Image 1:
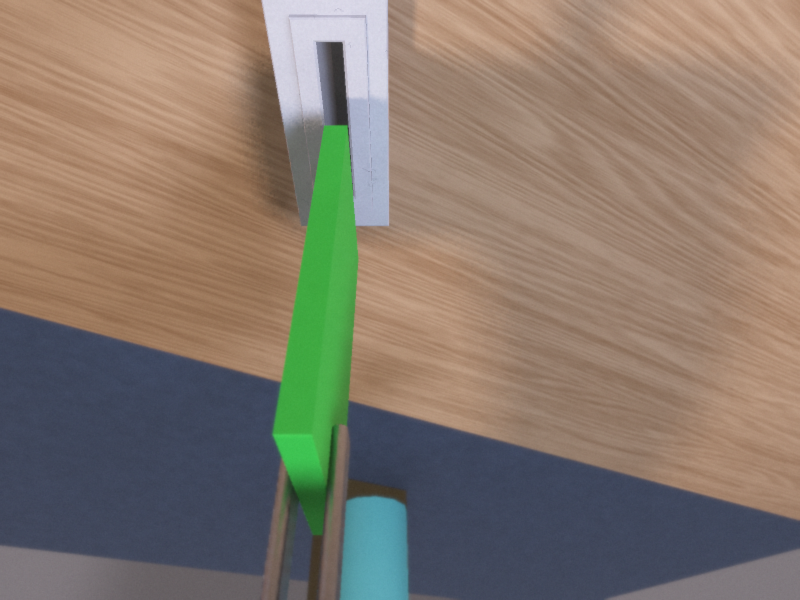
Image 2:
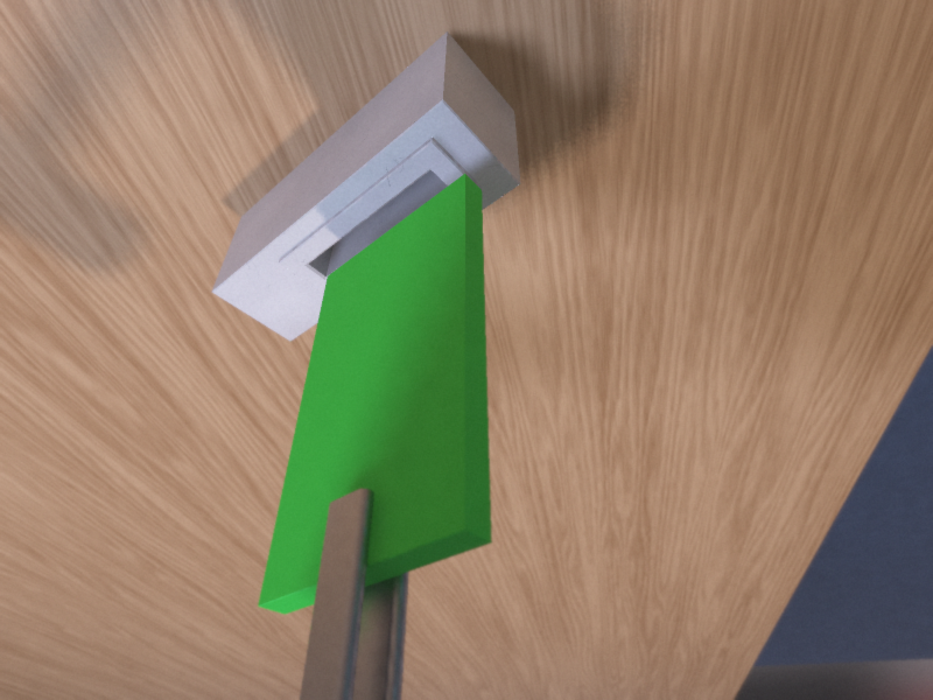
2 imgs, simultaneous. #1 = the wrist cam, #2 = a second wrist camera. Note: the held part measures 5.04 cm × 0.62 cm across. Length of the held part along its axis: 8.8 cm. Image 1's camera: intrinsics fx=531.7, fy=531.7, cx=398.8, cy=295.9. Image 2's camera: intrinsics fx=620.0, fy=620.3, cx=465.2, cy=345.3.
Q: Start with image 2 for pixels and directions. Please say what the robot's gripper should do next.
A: Move the held part 7 mm left and 12 mm away from the camera. Then slide it straight in.
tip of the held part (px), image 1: (343, 200)
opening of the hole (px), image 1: (336, 129)
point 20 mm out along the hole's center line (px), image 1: (332, 170)
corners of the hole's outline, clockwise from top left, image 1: (315, 43), (342, 43), (353, 197), (332, 197)
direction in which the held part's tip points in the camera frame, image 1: [0.00, -0.76, 0.65]
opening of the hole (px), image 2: (373, 229)
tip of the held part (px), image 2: (399, 235)
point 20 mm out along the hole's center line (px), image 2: (366, 276)
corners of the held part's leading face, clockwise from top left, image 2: (327, 275), (465, 172), (481, 189), (344, 287)
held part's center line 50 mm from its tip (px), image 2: (382, 391)
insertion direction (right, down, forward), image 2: [0.01, -0.75, 0.66]
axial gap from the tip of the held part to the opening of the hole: 16 mm
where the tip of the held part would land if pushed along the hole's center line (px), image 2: (403, 199)
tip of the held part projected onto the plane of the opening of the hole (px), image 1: (346, 168)

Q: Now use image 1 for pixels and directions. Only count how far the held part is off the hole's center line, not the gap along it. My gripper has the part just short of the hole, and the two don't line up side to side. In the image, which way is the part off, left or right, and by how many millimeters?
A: Right, 4 mm

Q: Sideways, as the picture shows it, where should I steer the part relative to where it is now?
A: Further left

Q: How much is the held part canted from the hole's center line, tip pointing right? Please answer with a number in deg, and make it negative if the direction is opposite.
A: 1
